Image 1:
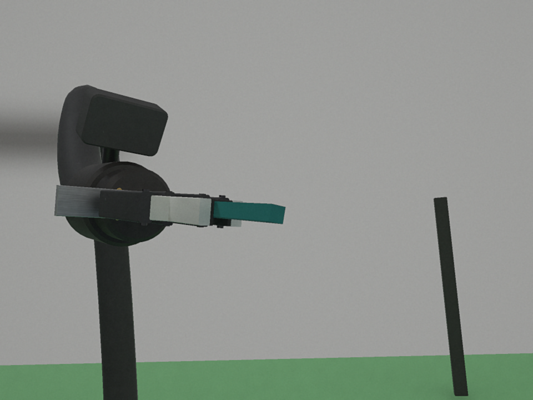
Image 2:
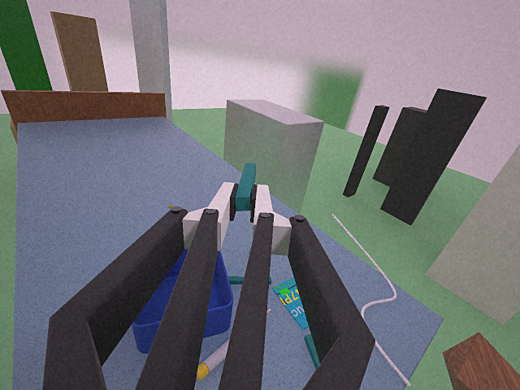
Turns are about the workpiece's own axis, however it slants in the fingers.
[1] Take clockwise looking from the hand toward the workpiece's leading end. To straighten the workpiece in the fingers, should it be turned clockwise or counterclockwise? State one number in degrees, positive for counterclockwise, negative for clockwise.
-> -7
